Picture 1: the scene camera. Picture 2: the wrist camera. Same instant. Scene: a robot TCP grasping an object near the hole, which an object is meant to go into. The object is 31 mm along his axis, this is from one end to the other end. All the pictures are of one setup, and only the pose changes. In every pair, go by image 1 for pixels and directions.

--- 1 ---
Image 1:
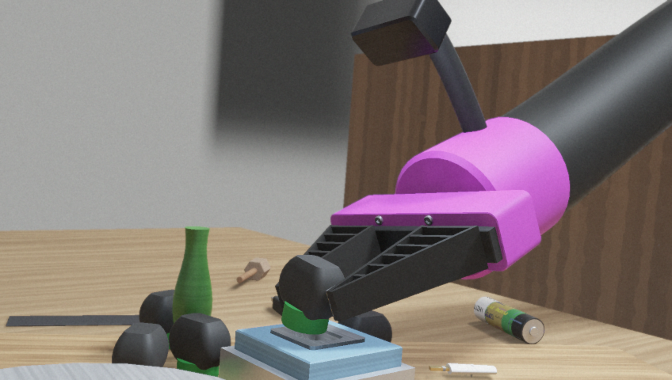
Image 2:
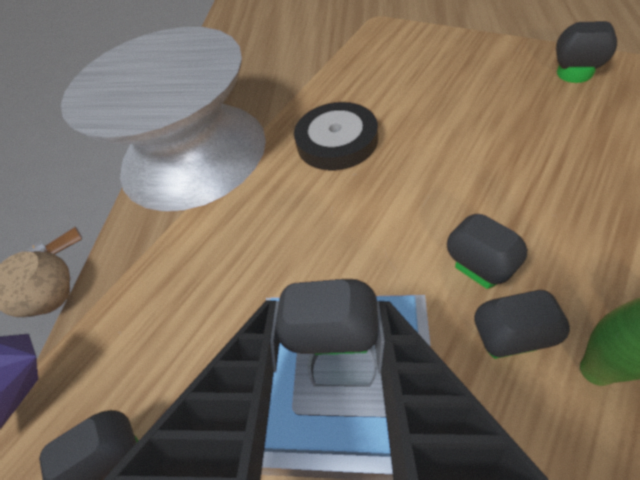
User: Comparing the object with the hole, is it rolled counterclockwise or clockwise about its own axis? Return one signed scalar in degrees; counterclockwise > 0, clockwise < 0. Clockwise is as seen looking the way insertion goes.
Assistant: -0.7
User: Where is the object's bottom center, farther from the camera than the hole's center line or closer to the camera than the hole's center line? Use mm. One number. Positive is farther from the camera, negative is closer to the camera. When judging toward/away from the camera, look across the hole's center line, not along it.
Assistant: -5.0
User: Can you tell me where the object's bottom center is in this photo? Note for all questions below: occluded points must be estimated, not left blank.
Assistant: (304, 325)

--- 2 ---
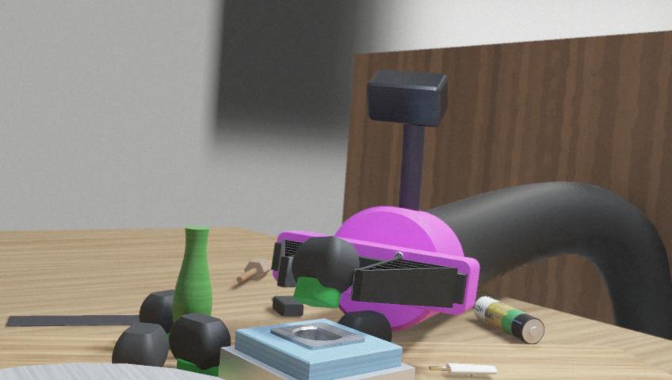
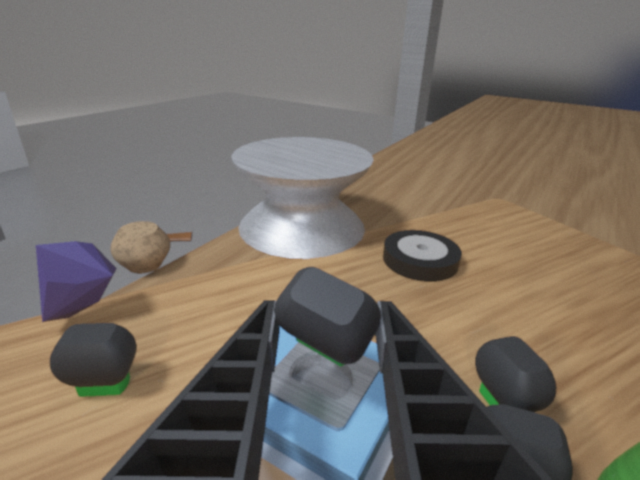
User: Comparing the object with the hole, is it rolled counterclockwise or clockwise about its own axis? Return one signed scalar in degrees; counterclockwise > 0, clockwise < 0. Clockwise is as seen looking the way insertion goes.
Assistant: -0.5
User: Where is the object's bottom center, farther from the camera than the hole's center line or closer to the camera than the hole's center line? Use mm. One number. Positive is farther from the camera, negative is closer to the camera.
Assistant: -1.8
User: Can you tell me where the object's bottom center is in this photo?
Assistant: (315, 304)

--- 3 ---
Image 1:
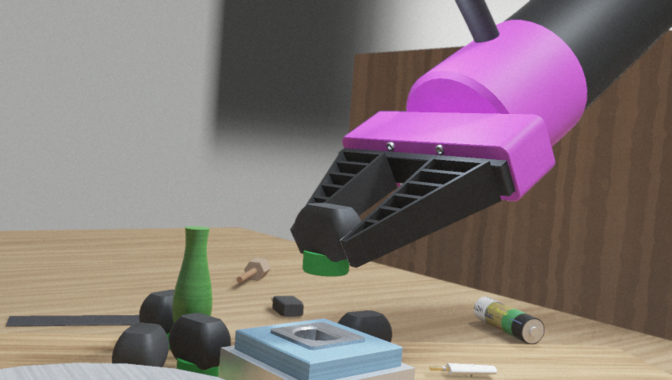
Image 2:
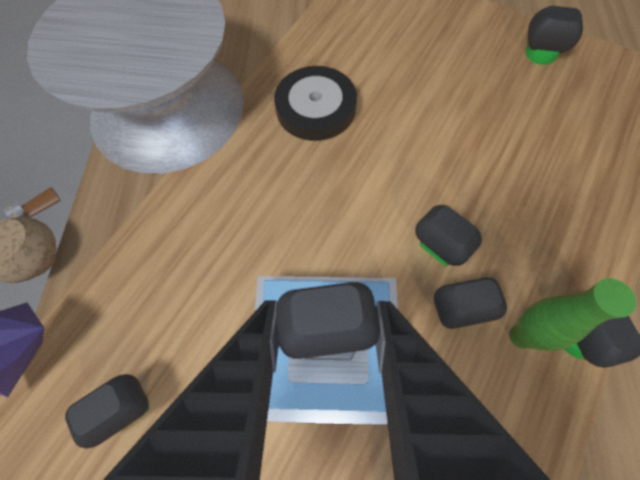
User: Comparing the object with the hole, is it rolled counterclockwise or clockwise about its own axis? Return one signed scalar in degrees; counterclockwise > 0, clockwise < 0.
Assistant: 8.2
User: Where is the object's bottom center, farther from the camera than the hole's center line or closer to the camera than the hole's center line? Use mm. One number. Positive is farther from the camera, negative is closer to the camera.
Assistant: 1.3
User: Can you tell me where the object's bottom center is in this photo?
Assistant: (325, 271)

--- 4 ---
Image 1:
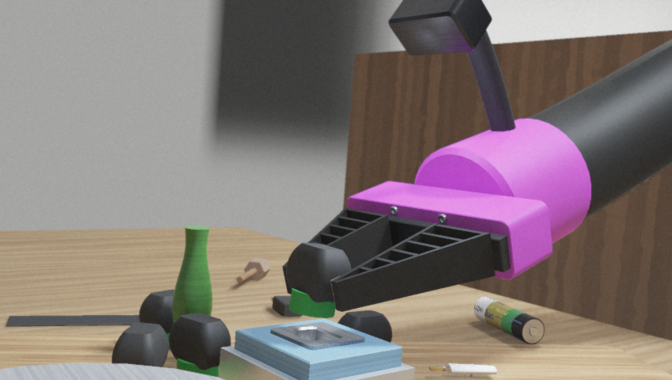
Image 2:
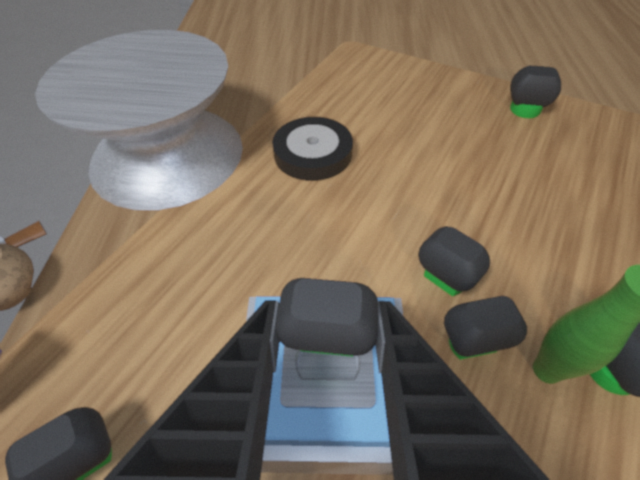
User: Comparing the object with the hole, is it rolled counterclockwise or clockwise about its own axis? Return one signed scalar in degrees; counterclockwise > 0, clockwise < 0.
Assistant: -5.6
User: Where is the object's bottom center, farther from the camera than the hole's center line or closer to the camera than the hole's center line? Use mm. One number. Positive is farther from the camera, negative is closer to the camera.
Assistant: -2.5
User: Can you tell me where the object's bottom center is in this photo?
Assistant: (312, 312)
